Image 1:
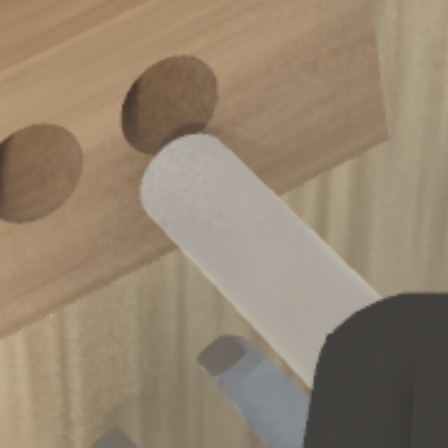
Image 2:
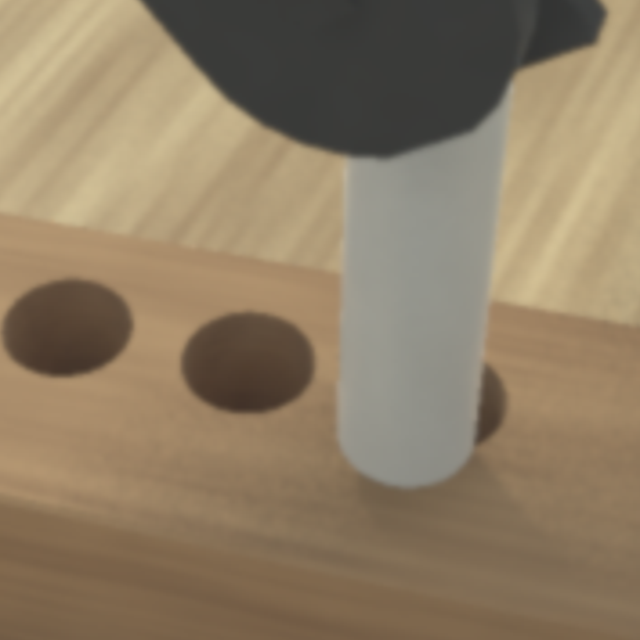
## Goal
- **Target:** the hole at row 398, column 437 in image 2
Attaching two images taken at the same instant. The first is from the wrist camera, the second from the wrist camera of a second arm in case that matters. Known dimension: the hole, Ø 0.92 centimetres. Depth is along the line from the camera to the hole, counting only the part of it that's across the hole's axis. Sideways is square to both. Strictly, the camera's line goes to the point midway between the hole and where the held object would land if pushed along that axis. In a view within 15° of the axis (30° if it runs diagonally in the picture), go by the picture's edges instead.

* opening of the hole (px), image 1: [169, 106]
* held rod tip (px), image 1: [185, 179]
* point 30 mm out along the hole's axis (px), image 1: [369, 301]
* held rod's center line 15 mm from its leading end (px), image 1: [278, 274]
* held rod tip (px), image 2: [405, 432]
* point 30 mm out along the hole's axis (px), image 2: [468, 43]
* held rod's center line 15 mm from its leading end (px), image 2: [417, 267]
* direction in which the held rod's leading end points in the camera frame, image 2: [0.04, 0.71, 0.70]
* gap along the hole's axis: 2.7 mm
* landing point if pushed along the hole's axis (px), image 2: [404, 458]
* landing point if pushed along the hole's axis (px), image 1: [170, 163]
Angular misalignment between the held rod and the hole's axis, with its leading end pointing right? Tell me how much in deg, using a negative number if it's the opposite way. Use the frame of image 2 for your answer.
0
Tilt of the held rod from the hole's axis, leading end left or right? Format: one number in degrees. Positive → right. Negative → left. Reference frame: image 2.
0
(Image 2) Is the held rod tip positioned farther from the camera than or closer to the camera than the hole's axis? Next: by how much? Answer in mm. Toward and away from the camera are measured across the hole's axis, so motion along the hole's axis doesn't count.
5.3 mm closer
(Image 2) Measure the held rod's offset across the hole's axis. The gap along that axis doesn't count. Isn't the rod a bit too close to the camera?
Yes
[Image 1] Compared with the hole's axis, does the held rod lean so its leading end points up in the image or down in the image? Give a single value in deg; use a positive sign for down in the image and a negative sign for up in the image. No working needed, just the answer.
0
